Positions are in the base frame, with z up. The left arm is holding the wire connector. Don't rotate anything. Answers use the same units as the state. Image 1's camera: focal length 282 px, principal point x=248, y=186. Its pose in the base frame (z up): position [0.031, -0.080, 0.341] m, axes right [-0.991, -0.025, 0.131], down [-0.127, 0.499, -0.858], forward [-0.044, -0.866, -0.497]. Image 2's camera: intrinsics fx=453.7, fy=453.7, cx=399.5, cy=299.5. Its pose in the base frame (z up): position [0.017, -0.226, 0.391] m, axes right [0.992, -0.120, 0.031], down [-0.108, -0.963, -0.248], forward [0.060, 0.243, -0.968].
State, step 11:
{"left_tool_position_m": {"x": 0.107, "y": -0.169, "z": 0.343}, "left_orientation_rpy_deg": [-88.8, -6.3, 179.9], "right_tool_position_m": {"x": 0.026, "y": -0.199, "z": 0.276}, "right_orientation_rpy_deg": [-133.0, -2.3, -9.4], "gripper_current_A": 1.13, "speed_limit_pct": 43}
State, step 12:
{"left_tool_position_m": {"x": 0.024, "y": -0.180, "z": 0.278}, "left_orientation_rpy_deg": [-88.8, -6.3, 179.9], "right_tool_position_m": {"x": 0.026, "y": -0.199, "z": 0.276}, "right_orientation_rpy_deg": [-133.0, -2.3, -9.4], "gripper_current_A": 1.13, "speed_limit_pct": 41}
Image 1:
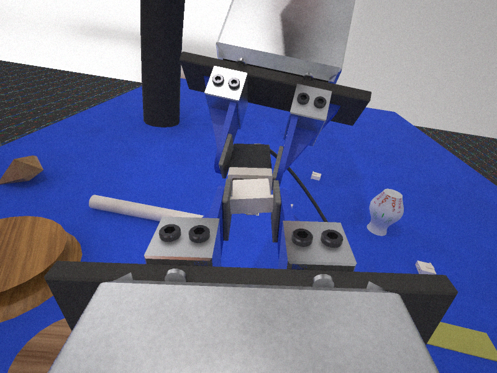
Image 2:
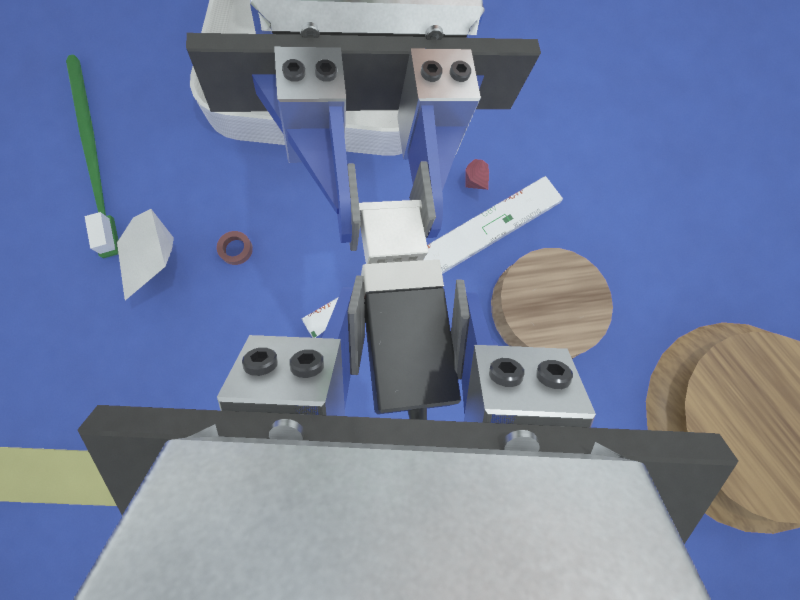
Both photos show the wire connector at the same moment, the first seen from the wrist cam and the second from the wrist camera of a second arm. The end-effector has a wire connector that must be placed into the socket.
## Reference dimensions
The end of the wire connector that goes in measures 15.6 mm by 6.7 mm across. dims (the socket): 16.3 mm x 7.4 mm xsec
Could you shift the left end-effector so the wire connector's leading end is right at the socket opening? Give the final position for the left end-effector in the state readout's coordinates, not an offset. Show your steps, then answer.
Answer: Now at {"x": 0.024, "y": -0.180, "z": 0.278}
Move by {"x": 0.000, "y": -0.002, "z": -0.002}
x: 0.024 + 0.000 = 0.024
y: -0.180 - 0.002 = -0.182
z: 0.278 - 0.002 = 0.276
So: {"x": 0.024, "y": -0.182, "z": 0.276}
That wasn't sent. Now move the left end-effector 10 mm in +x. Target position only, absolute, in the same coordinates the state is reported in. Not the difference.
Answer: {"x": 0.034, "y": -0.180, "z": 0.278}
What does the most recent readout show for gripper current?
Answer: 1.13 A
